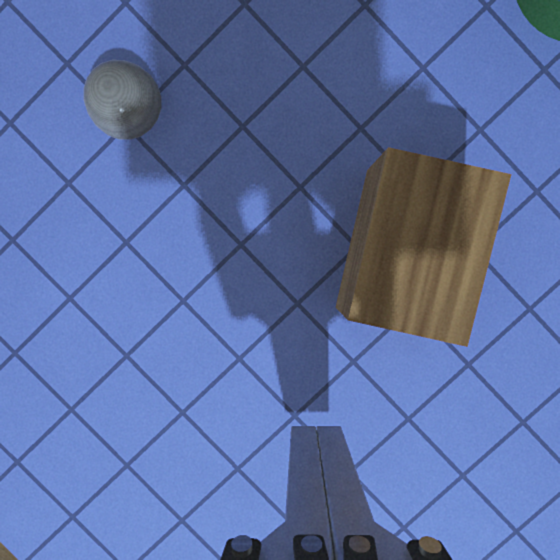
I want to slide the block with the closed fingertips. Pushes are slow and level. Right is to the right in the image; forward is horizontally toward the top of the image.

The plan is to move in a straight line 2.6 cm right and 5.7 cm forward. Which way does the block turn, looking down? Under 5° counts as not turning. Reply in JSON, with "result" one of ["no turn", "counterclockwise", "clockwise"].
{"result": "no turn"}

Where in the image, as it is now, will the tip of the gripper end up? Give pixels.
(391, 300)

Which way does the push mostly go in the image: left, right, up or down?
up

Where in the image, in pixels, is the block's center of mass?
(412, 249)

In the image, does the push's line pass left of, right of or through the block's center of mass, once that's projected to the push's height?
Through it
